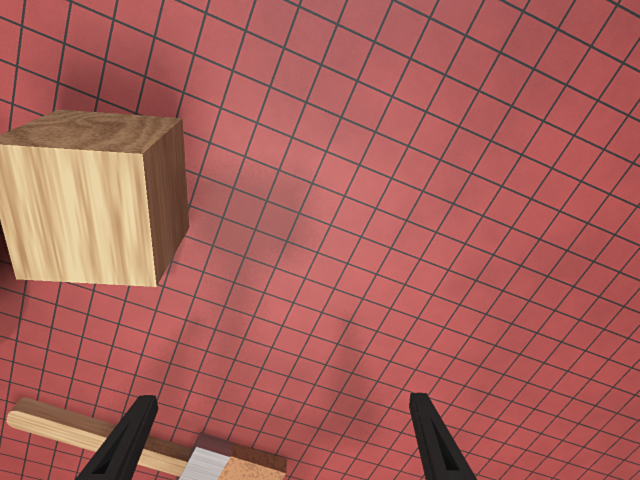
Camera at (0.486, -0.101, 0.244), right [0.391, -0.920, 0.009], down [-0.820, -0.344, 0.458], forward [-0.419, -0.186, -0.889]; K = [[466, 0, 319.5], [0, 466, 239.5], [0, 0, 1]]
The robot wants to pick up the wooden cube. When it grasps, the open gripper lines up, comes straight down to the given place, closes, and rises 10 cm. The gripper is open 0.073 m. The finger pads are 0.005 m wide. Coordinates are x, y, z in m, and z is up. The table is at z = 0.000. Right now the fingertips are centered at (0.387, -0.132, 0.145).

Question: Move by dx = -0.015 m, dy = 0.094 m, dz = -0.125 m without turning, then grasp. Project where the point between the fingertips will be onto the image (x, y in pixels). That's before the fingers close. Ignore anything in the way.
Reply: (114, 178)

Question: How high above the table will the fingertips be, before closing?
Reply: 0.020 m

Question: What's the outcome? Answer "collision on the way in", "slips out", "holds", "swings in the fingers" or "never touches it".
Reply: holds

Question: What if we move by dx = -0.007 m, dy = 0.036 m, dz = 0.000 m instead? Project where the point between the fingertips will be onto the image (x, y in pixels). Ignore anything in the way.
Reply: (157, 381)

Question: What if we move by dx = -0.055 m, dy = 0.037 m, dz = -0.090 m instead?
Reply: (185, 315)
